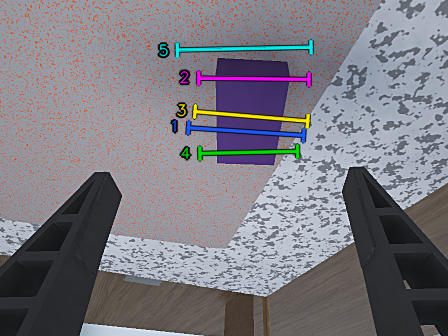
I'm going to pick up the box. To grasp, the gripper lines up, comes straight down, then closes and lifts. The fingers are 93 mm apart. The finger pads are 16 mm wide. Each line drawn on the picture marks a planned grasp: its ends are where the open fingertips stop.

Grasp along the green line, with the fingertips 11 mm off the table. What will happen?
It's held firmly, and lifts cleanly.
